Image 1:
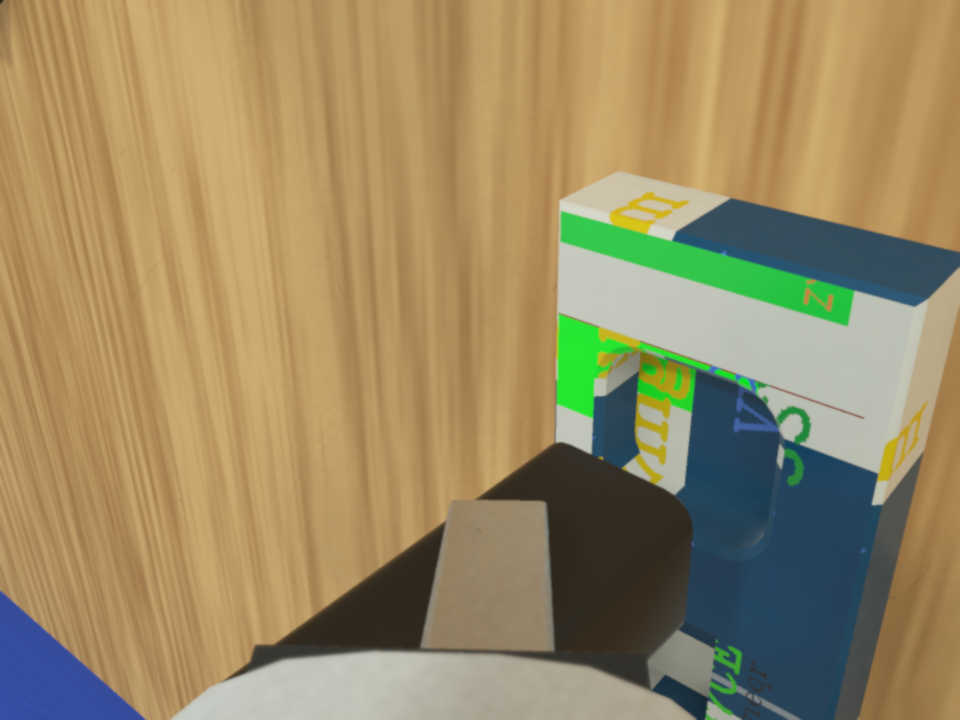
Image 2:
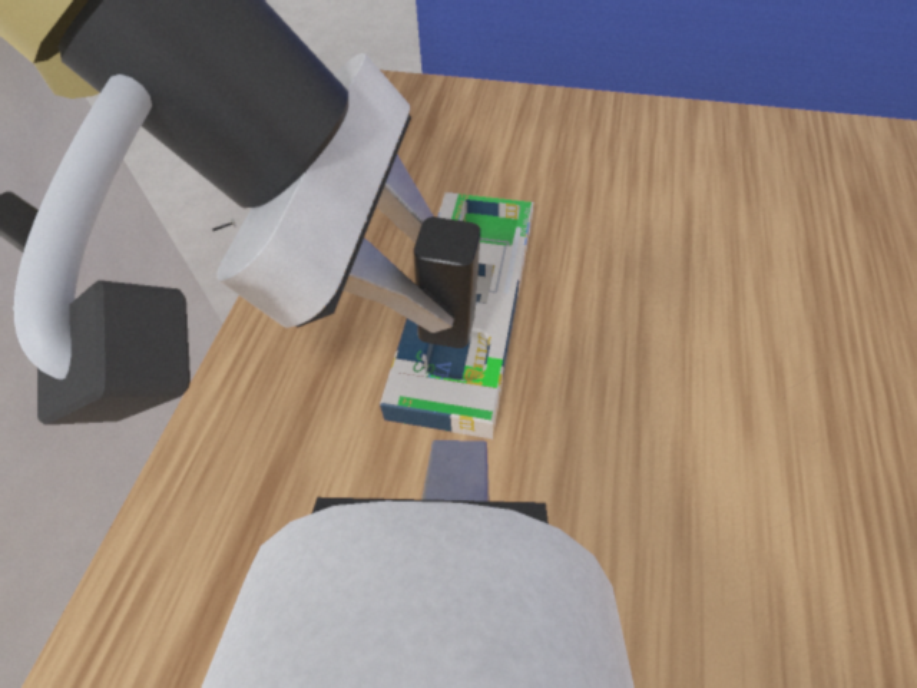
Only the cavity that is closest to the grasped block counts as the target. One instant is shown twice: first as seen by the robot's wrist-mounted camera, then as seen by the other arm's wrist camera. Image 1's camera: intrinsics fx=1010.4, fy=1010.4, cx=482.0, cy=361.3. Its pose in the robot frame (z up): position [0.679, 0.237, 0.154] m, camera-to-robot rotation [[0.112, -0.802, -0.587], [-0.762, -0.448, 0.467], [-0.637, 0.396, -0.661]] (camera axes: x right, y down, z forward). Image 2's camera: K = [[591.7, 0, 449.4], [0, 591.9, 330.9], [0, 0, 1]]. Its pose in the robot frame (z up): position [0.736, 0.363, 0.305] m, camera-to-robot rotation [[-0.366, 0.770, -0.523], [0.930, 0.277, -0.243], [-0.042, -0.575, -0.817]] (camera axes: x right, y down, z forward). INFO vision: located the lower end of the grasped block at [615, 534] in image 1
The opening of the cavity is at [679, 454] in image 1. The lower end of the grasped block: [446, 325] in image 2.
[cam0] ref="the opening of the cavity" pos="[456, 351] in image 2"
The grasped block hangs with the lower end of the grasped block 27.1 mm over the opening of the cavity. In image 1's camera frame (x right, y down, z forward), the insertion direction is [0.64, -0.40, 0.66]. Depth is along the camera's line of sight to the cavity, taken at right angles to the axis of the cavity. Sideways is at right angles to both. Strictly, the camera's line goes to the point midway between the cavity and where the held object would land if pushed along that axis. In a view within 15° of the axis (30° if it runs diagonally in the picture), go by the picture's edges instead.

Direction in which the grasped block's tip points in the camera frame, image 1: [0.67, -0.40, 0.62]
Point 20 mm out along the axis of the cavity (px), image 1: [617, 510]
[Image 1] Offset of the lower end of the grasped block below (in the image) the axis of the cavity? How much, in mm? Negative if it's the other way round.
2.5
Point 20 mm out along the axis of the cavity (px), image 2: [455, 331]
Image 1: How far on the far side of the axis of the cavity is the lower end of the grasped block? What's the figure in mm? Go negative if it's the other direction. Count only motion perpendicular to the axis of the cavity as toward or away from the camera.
-3.5
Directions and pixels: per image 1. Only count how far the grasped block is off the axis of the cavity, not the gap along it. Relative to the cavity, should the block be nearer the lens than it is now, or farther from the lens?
Farther
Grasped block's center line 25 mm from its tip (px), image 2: [447, 295]
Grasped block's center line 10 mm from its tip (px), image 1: [576, 568]
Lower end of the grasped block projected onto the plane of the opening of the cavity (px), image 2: [449, 353]
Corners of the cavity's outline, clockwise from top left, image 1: [603, 342], [781, 405], [756, 568], [596, 494]
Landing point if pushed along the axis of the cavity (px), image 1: [701, 455]
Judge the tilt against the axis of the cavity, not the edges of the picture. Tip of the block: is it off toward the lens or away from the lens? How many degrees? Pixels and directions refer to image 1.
Toward the lens, 3°
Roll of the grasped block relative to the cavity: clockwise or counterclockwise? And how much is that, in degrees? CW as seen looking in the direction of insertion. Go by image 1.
0°
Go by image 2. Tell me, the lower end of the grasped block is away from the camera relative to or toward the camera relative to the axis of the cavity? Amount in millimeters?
0.5 mm toward
